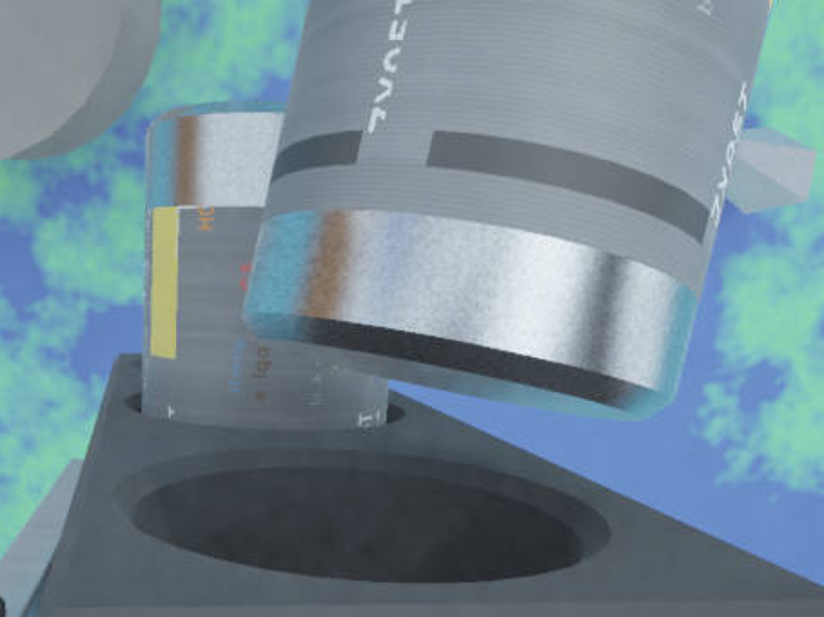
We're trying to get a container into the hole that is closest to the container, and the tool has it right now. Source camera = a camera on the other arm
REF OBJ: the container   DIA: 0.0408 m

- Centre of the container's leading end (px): (440, 381)
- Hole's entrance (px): (352, 496)
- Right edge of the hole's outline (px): (581, 516)
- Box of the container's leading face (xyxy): [258, 339, 642, 421]
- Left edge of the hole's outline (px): (143, 479)
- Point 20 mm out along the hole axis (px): (365, 291)
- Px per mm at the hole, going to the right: 10.2
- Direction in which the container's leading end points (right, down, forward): [-0.21, 0.98, 0.06]
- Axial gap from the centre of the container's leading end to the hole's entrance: 11.6 mm
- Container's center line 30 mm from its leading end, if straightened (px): (467, 54)
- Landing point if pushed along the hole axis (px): (430, 495)
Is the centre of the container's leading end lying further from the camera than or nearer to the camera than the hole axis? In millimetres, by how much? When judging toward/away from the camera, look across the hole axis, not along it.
Further, 3.2 mm
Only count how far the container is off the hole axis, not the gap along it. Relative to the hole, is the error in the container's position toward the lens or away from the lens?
Away from the lens
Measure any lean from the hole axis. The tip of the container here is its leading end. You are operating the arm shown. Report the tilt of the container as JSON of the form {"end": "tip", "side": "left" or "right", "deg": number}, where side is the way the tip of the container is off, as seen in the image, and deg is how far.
{"end": "tip", "side": "left", "deg": 8.5}
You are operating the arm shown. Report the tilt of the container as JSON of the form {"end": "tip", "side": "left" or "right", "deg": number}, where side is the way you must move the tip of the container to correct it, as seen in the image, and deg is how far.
{"end": "tip", "side": "right", "deg": 8.5}
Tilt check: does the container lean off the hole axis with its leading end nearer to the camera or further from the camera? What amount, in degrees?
Nearer, 9.2 degrees
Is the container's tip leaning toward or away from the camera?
It's leaning toward the camera.
